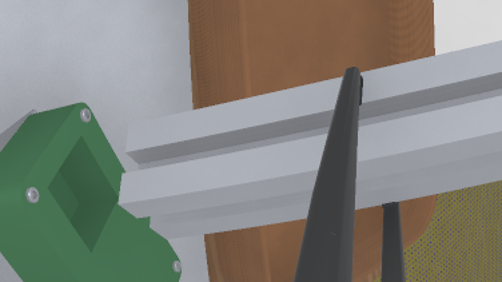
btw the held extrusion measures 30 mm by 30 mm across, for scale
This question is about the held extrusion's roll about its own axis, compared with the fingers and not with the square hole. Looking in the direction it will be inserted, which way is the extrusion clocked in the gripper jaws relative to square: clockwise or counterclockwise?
Counterclockwise
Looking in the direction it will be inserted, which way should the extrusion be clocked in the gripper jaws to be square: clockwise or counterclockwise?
Clockwise
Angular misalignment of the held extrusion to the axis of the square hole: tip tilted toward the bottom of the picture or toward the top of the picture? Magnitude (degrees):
0.0 degrees
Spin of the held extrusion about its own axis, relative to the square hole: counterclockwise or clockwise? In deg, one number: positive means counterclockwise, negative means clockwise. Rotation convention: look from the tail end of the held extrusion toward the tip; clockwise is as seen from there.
23.6
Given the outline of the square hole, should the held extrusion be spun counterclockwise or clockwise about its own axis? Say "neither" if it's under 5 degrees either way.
clockwise
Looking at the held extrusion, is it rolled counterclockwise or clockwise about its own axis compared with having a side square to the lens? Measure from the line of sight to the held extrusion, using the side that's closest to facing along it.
clockwise
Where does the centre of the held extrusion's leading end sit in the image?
(147, 183)
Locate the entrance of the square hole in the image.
(85, 193)
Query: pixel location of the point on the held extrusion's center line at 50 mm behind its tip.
(280, 158)
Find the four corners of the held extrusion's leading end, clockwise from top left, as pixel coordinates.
(129, 124), (172, 165), (166, 239), (118, 204)
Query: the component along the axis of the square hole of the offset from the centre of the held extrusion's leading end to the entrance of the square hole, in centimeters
2.75 cm
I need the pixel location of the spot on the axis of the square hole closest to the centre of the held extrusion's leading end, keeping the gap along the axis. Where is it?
(147, 182)
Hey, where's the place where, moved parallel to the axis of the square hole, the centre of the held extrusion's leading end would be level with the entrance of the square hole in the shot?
(85, 193)
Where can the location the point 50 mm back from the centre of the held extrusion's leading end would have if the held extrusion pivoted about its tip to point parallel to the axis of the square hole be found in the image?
(280, 158)
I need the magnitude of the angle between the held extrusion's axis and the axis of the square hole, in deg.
0.0 degrees
